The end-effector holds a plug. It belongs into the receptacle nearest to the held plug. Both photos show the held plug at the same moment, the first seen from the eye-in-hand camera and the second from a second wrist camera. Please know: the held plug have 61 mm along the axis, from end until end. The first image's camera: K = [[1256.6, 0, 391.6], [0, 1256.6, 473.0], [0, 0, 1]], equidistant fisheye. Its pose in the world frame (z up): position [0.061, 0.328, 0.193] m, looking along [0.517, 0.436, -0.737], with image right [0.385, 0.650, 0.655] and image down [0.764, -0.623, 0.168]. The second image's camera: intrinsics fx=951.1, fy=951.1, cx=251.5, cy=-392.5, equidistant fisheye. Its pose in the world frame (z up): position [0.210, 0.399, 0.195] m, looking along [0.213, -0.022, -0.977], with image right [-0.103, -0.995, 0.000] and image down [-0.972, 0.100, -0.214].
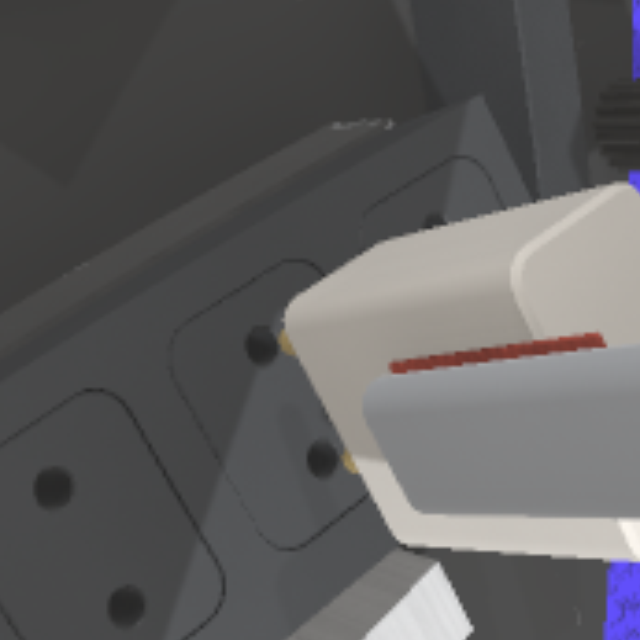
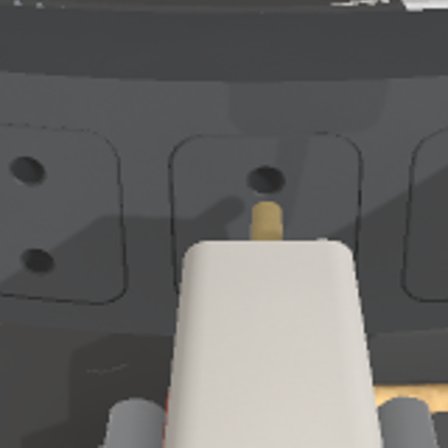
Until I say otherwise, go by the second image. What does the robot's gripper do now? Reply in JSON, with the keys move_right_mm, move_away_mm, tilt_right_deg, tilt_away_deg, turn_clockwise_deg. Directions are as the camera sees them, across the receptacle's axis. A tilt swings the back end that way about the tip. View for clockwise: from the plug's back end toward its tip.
{"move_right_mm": 0.0, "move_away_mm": -0.1, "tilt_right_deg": 0, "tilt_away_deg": 0, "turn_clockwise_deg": 0}
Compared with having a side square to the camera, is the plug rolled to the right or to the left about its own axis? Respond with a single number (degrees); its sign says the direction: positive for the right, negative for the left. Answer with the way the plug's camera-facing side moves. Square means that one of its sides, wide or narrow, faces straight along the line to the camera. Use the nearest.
1
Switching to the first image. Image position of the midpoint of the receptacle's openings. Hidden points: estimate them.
(294, 403)
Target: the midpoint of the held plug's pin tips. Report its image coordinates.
(323, 399)
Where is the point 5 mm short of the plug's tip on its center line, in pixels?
(342, 398)
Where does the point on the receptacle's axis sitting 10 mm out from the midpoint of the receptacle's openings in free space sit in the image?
(331, 400)
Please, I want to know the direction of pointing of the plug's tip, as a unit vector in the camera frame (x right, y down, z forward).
[-0.58, 0.00, 0.82]
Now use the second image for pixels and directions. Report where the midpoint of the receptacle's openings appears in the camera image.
(265, 228)
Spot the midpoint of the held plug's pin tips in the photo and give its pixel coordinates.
(265, 258)
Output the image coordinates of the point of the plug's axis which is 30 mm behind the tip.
(268, 392)
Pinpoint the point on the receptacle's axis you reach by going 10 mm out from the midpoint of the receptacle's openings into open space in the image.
(266, 265)
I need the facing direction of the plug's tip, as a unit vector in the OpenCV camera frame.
[0.00, 0.01, 1.00]
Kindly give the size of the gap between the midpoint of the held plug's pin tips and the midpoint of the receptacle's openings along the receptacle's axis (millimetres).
8.0 mm
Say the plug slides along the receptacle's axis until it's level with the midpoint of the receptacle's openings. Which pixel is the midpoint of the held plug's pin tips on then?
(265, 229)
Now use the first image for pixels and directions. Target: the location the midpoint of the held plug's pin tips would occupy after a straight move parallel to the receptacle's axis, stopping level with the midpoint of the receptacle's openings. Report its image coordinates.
(293, 402)
